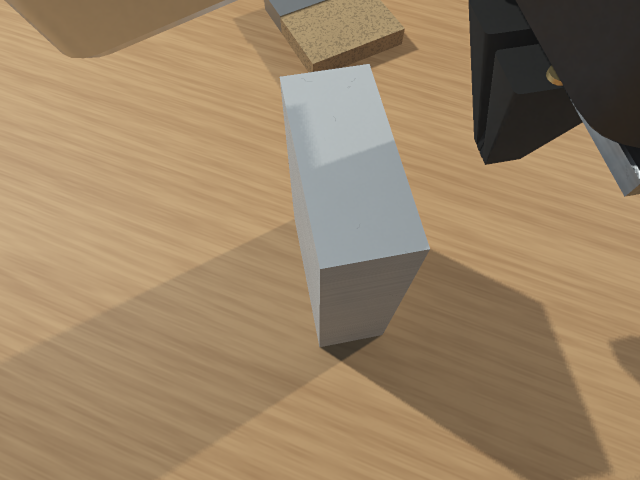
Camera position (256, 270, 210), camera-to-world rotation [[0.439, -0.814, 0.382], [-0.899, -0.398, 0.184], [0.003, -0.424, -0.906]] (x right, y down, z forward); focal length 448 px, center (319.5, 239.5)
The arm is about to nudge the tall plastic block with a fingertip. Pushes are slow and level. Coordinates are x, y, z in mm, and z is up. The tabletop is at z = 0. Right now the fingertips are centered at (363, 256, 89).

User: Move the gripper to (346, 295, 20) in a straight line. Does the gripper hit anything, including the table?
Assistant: Yes.
